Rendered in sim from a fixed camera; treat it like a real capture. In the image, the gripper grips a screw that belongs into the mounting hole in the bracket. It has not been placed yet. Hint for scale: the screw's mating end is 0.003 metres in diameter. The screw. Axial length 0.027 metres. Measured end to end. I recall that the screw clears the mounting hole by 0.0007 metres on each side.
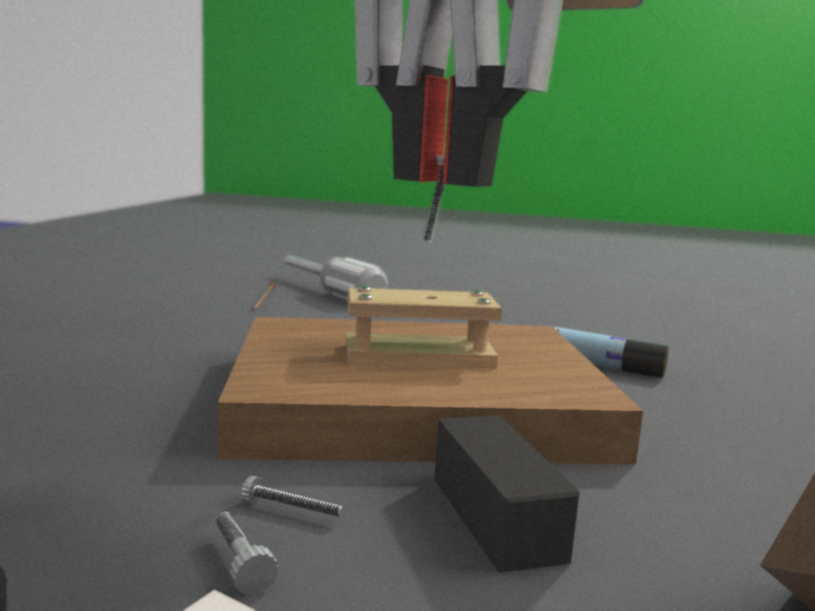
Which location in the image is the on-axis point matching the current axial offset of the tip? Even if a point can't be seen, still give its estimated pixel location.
x=434, y=231
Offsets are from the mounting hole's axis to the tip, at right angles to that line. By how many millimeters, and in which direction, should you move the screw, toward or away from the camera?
24.1 mm away from the camera
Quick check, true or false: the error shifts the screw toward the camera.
True
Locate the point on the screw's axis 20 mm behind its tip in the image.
x=441, y=179
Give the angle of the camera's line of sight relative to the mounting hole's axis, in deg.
77°
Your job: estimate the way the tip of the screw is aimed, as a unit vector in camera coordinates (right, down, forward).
[-0.22, 0.92, 0.32]
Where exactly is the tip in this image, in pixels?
x=427, y=240
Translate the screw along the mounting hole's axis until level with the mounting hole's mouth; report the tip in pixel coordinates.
x=422, y=312
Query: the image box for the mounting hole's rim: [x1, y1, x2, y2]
[423, 295, 436, 298]
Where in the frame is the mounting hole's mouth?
x=430, y=297
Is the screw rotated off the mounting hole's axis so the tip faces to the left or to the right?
Left
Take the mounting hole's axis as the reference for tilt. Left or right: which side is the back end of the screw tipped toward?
Right
